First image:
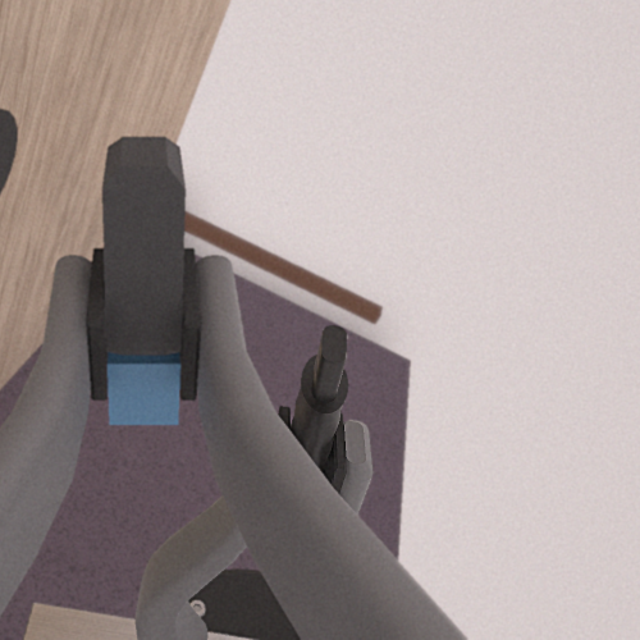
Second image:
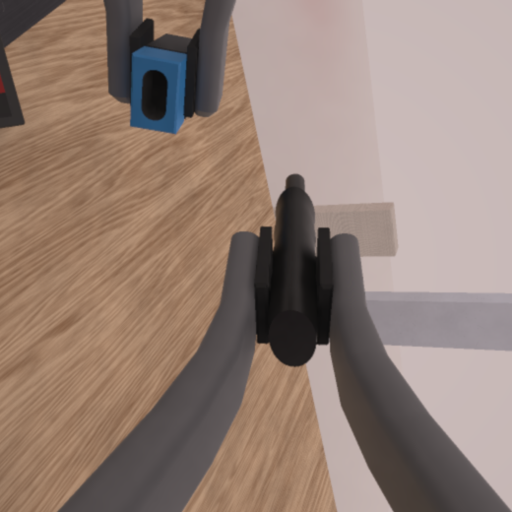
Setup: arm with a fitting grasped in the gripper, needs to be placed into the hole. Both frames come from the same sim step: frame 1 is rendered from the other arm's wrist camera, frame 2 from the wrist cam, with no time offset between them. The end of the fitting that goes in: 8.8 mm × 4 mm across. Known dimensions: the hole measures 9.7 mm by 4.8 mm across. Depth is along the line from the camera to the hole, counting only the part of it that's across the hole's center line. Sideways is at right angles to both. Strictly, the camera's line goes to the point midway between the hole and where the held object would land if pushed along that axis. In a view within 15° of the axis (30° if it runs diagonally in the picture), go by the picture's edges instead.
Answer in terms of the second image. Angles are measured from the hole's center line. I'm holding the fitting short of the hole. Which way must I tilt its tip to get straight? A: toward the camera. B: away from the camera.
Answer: B
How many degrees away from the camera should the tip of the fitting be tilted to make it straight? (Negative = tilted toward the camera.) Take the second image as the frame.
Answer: 10°
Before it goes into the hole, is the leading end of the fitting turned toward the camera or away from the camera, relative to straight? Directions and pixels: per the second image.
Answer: toward
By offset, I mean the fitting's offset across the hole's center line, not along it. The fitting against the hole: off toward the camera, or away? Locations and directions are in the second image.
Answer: away
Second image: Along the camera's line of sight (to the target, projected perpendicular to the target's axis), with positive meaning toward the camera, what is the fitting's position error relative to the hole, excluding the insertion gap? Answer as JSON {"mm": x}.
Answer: {"mm": -8.9}
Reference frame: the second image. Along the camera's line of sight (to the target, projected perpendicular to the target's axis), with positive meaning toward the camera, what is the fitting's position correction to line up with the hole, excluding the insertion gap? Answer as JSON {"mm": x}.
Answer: {"mm": 8.9}
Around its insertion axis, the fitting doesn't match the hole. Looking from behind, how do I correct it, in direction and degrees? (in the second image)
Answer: Clockwise by 14°
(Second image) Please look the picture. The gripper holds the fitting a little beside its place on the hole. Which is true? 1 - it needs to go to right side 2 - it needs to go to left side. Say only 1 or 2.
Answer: 2
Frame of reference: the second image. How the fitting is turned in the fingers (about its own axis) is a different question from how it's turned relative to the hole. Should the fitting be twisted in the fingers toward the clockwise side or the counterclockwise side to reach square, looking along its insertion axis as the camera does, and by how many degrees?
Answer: the clockwise side, 4 degrees
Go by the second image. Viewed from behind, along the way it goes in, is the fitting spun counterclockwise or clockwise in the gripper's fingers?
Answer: counterclockwise
